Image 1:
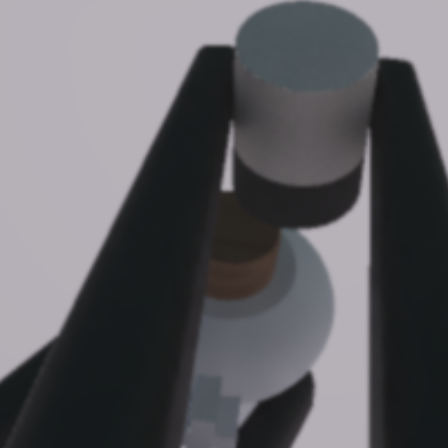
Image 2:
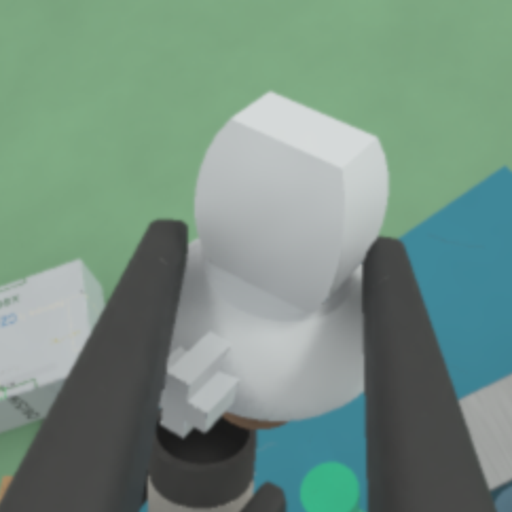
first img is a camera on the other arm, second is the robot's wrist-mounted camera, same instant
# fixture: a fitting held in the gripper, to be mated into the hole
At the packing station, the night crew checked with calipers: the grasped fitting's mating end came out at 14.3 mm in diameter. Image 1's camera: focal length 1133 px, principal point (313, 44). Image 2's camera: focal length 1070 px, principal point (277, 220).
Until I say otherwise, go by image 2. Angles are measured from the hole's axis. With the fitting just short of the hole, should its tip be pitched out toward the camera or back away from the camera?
Out toward the camera
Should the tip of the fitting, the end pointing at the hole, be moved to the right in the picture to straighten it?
Yes
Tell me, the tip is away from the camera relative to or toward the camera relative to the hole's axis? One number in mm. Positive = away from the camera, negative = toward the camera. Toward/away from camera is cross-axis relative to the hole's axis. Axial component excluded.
-4
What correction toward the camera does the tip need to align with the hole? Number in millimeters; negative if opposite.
-4
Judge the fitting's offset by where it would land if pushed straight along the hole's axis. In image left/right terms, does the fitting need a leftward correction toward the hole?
Yes
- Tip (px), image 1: (232, 225)
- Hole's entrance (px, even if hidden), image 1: (296, 182)
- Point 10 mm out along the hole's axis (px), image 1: (292, 231)
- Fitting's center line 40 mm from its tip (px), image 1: (203, 391)
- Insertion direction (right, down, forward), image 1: [0.06, -0.77, -0.64]
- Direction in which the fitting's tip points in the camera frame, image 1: [0.16, -0.77, -0.62]
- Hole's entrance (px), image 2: (202, 429)
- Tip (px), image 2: (255, 395)
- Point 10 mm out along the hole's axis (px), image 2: (204, 381)
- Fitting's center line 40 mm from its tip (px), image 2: (295, 177)
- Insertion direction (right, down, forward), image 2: [-0.07, 0.84, 0.54]
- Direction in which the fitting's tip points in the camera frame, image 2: [-0.14, 0.80, 0.59]
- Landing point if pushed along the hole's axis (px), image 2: (251, 448)
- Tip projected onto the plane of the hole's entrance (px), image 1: (233, 171)
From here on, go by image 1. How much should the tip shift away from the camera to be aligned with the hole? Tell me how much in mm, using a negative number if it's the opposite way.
-1
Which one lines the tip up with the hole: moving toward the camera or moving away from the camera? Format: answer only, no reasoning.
Toward
